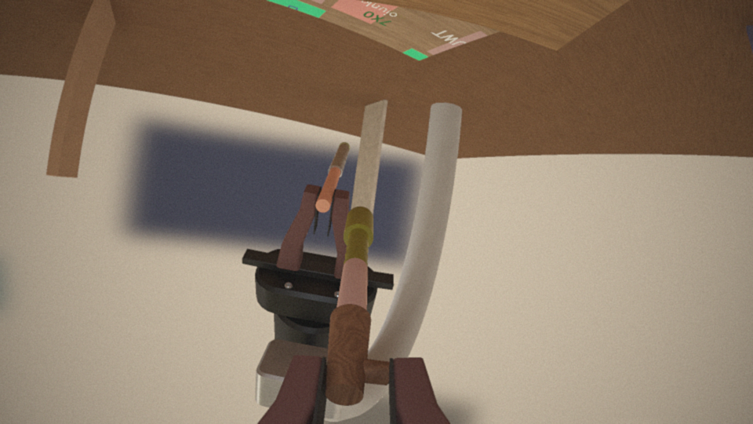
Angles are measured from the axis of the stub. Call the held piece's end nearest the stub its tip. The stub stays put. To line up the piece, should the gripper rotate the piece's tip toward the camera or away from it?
Rotate the tip 3° toward the camera.
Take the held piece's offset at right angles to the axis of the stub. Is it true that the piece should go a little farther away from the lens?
No
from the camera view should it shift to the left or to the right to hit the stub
to the left
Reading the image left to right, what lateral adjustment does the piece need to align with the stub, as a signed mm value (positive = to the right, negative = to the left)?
-22.2 mm
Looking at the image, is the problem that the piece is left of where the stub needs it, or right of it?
It's right of it.
